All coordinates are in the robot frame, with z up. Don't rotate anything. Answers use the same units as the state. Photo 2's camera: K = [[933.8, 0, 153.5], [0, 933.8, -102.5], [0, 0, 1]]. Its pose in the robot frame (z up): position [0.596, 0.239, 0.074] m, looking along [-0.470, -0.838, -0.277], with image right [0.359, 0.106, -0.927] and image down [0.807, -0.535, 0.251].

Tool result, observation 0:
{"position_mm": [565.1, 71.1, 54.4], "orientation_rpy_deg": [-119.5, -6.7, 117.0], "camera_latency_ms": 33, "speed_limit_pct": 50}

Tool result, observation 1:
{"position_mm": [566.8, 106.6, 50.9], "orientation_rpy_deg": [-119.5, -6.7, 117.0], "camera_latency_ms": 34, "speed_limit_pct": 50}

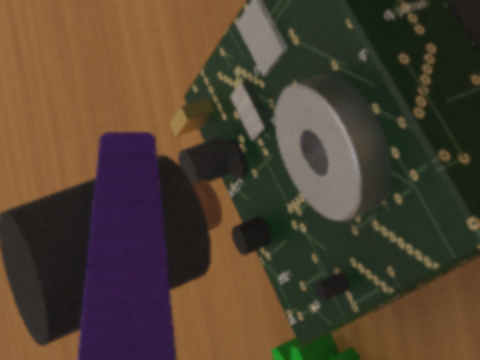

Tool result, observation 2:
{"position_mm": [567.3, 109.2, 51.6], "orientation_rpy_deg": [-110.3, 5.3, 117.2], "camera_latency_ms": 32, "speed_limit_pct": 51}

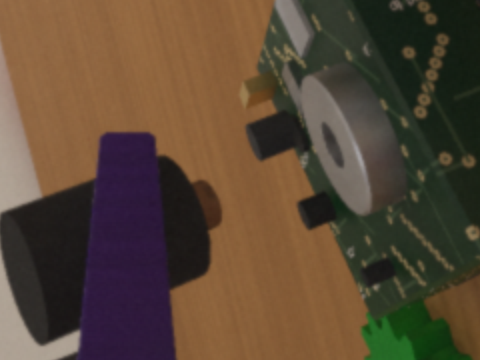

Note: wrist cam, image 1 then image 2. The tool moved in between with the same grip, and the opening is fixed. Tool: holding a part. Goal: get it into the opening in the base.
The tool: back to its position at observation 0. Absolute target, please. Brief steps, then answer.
Now at [567.3, 109.2, 51.6]
Move by [-2.2, -38.1, 2.8]
x: 567.3 - 2.2 = 565.1
y: 109.2 - 38.1 = 71.1
z: 51.6 + 2.8 = 54.4
Final answer: [565.1, 71.1, 54.4]
